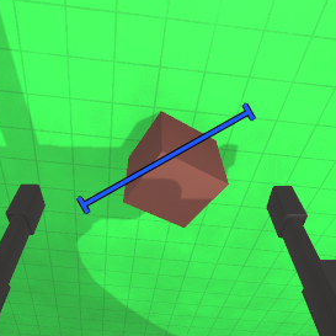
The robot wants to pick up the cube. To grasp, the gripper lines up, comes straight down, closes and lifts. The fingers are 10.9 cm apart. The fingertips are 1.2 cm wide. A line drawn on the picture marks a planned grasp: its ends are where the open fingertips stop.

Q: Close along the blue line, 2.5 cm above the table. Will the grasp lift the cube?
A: Yes
